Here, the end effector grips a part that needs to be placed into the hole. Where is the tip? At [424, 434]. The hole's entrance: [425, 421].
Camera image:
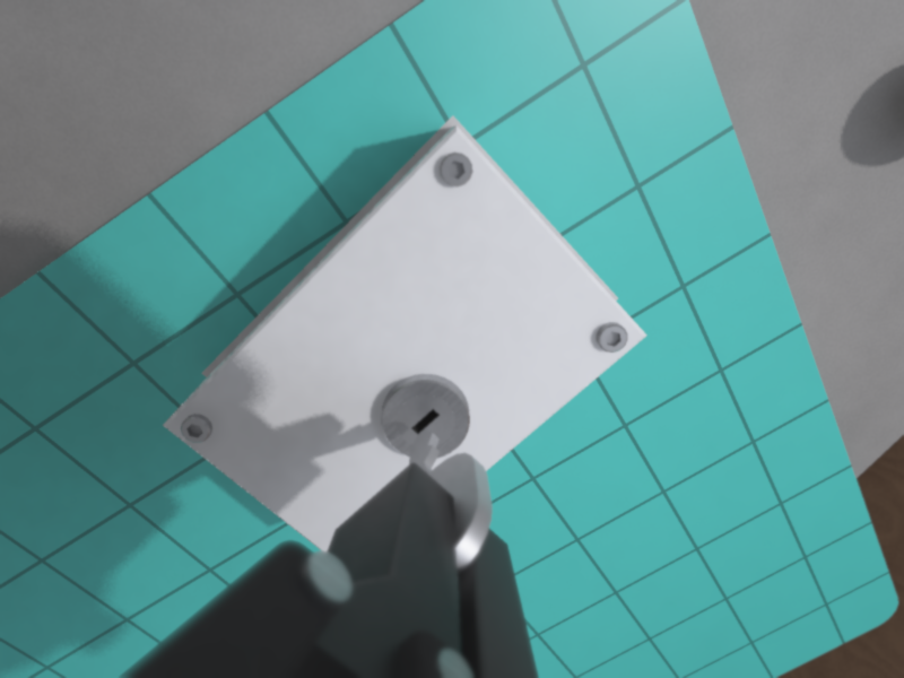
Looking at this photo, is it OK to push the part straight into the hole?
Yes. It's lined up and straight, so push it straight in.
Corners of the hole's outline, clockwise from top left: [410, 428], [433, 408], [440, 415], [418, 434]
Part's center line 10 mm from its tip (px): [424, 460]
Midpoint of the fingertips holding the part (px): [422, 538]
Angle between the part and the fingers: 1°
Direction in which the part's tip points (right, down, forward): [-0.03, -0.33, 0.94]
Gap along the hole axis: 6 mm
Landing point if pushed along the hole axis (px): [425, 421]
